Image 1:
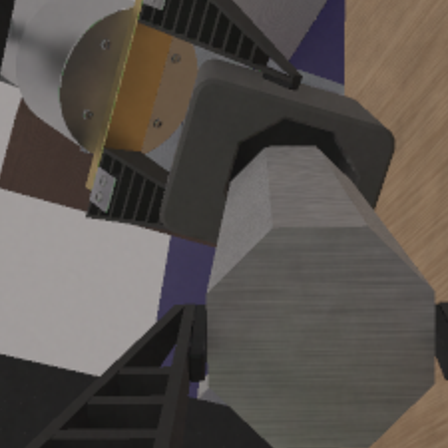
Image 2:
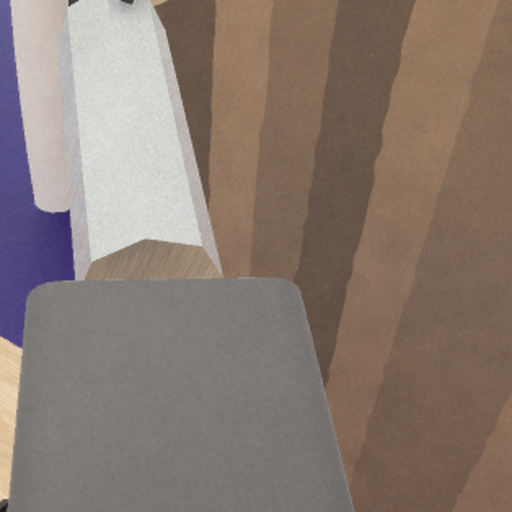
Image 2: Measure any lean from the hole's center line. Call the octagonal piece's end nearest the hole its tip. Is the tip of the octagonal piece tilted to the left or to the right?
The tip is tilted to the right.
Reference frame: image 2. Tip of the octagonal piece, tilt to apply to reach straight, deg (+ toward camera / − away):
4°
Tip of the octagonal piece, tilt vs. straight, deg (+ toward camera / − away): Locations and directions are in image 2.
-4°
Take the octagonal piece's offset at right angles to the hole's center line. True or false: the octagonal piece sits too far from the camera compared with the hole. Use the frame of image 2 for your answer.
False
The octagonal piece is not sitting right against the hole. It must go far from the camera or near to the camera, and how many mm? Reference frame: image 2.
Far from the camera, by 3 mm.
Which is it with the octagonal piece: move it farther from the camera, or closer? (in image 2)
Move it farther from the camera, 3 mm.
